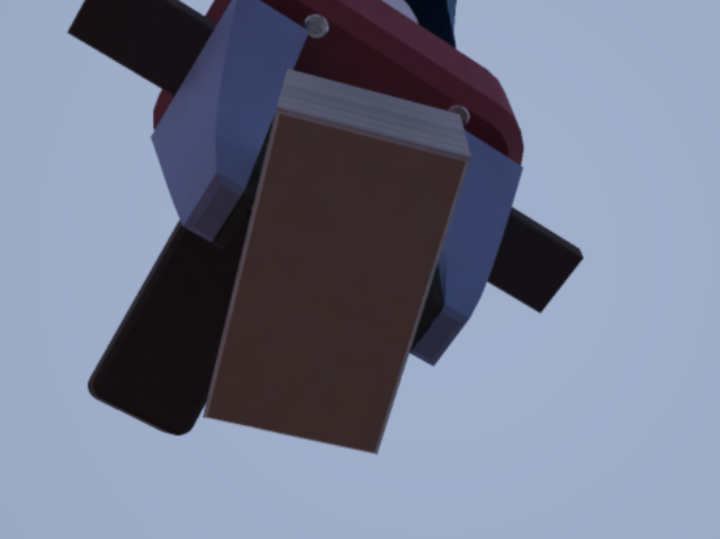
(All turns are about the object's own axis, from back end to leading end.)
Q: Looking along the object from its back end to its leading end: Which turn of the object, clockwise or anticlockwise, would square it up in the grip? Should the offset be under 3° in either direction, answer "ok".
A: Anticlockwise

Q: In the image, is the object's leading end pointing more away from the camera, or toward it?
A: Toward

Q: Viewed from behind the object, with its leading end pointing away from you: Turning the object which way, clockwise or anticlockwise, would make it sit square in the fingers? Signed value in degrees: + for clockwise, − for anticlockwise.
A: -18

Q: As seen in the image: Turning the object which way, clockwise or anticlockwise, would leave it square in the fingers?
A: Clockwise

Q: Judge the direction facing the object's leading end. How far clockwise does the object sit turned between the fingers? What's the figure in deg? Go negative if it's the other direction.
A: -18
